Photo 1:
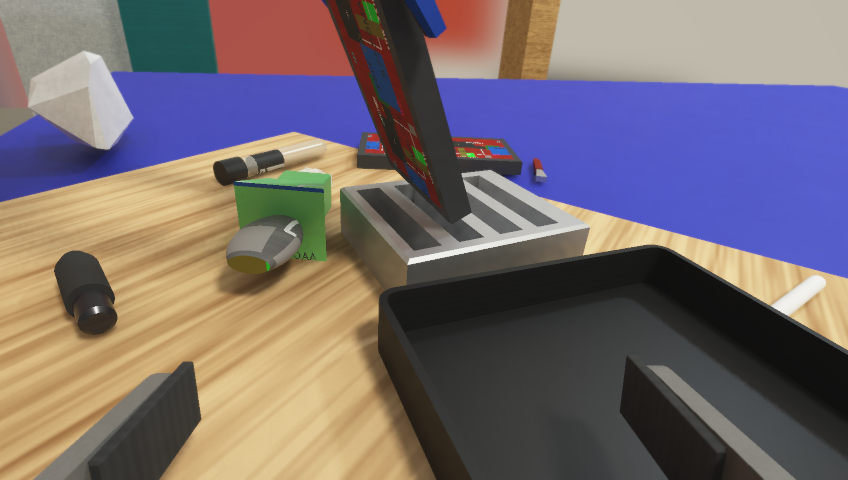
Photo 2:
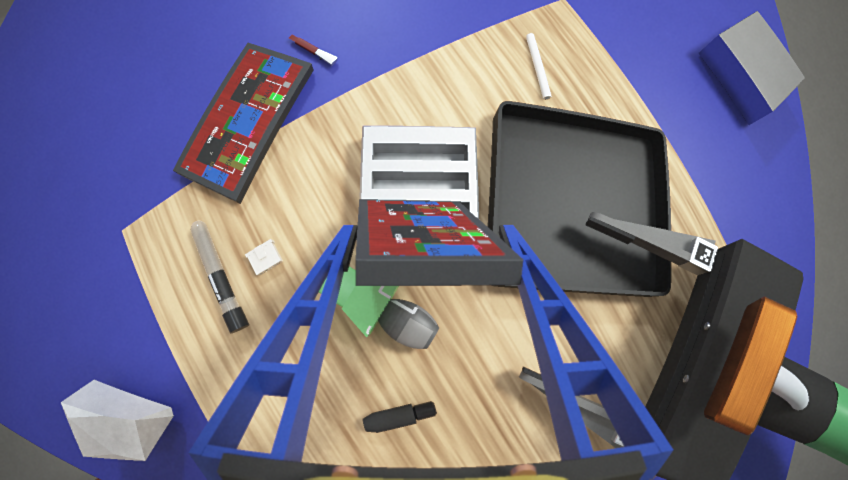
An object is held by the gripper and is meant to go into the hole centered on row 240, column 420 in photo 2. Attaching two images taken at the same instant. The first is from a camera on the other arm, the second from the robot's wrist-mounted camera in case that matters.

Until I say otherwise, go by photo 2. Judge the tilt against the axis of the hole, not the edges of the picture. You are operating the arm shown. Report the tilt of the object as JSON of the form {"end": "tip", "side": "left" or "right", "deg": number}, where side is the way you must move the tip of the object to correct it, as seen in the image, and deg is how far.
{"end": "tip", "side": "right", "deg": 5}
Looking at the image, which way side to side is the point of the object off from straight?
Left
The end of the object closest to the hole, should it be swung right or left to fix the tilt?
It should be swung right.
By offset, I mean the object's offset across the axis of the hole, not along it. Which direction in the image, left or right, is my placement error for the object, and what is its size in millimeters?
Left, 7 mm
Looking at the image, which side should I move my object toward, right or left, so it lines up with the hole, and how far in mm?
Right, 7 mm
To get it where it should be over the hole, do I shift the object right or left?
right
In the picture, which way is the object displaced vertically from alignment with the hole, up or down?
Up
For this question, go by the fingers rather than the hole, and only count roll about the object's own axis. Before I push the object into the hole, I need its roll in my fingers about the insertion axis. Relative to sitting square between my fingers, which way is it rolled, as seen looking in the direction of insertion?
Clockwise
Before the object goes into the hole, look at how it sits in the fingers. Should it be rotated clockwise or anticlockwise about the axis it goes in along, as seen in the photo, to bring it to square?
It should be rotated anticlockwise.
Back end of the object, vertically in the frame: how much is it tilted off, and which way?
24°, down
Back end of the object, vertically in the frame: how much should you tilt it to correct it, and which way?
24°, up
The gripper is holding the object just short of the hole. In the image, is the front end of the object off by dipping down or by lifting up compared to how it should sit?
up
